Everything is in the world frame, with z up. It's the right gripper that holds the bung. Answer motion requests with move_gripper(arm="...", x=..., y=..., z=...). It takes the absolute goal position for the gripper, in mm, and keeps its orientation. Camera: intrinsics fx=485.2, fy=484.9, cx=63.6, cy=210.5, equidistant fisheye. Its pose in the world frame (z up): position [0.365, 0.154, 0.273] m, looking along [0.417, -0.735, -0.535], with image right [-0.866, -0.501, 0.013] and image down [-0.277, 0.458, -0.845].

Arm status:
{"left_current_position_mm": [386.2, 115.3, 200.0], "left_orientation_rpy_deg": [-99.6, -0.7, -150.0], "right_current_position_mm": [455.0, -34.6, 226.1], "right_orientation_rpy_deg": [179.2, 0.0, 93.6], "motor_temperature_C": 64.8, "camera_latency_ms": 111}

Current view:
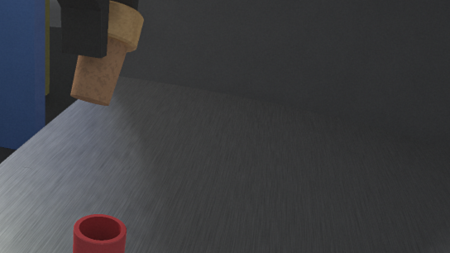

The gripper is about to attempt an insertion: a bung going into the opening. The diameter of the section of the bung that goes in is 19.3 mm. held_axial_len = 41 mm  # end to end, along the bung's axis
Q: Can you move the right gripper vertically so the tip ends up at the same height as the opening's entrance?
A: move_gripper(arm="right", x=455.0, y=-34.6, z=166.1)

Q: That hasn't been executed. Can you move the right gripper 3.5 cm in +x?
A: move_gripper(arm="right", x=490.0, y=-34.6, z=226.1)
